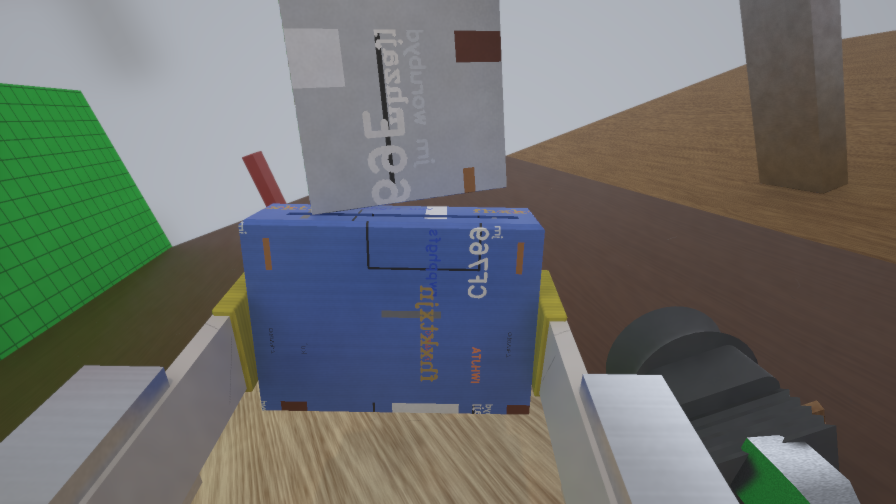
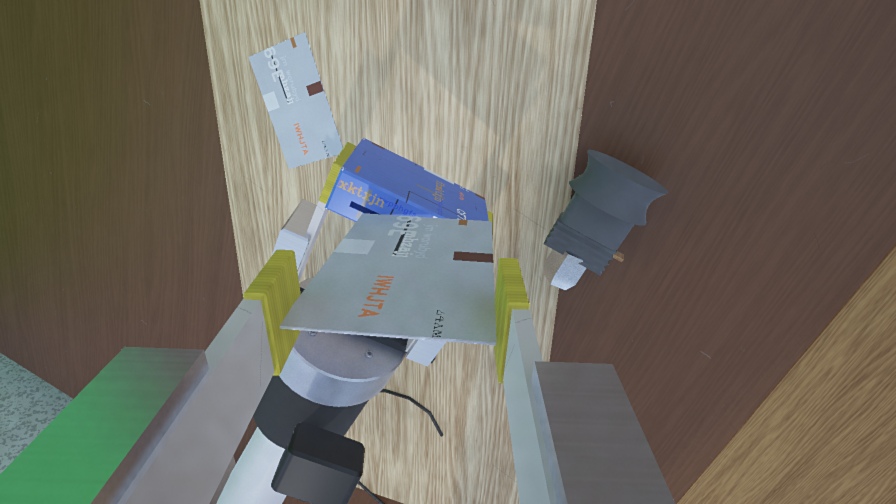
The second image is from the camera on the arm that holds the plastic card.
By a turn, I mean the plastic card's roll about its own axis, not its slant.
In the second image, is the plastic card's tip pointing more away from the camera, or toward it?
Away
